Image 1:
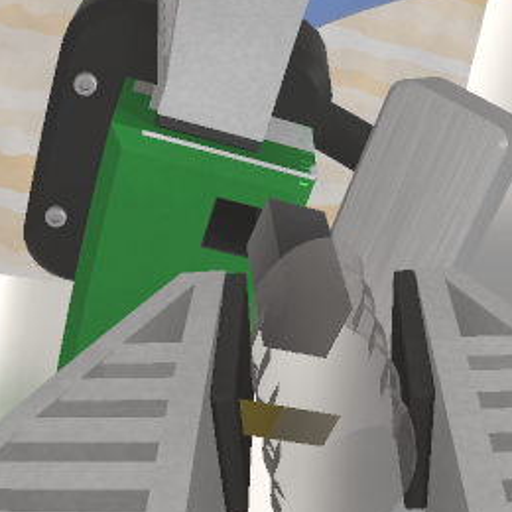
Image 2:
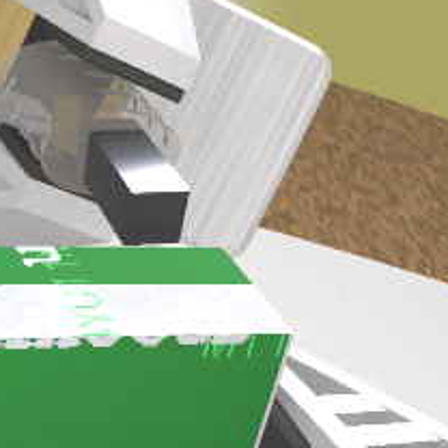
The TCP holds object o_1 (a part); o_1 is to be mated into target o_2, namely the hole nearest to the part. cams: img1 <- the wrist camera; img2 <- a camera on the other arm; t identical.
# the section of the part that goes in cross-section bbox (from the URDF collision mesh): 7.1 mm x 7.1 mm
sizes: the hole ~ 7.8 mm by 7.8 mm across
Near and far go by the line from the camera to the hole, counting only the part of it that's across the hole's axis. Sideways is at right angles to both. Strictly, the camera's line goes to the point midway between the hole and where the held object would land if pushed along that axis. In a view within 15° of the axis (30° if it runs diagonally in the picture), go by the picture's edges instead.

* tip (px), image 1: [285, 227]
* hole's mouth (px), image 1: [237, 229]
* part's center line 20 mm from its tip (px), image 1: [311, 342]
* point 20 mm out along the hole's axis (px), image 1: [235, 319]
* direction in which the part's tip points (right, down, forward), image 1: [-0.26, -0.65, 0.72]
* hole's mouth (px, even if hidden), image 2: [106, 311]
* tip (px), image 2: [157, 219]
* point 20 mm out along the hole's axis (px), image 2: [50, 221]
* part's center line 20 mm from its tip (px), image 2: [98, 135]
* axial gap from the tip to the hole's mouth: 14.8 mm
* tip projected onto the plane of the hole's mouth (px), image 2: [210, 285]
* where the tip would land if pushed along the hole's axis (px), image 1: [282, 167]
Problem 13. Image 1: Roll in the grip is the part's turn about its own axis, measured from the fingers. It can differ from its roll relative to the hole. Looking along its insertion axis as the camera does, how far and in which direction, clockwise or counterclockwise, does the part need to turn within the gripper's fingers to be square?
It needs to turn 23.5° counterclockwise in the fingers.
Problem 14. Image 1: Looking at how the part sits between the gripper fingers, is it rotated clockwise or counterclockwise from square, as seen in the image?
Clockwise
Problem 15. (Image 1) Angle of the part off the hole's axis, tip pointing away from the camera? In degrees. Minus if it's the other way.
-3.6
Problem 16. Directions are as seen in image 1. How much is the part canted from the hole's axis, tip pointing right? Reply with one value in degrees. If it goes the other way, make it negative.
-5.7
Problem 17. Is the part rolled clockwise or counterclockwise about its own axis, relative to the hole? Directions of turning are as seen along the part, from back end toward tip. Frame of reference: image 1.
clockwise
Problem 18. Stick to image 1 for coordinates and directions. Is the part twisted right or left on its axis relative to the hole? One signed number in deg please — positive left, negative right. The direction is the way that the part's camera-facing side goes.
-3.5
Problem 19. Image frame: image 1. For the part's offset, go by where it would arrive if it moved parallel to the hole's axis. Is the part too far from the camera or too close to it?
Too close to the camera, by 9.4 mm.
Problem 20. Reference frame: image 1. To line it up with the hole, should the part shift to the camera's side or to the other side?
the other side
